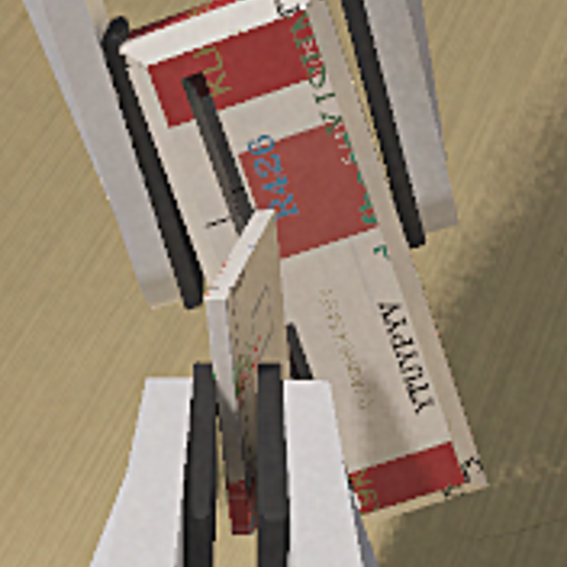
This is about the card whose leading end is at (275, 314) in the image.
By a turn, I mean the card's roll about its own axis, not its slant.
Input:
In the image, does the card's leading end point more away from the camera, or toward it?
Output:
away

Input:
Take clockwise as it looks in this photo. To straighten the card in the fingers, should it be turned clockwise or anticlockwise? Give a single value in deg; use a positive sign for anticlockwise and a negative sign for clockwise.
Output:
-6.6

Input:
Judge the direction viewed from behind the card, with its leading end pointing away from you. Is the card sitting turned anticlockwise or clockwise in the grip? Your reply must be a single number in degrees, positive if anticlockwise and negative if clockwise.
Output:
6.6

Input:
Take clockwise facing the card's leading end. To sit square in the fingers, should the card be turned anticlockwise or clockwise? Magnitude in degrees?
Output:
anticlockwise, 6.6 degrees
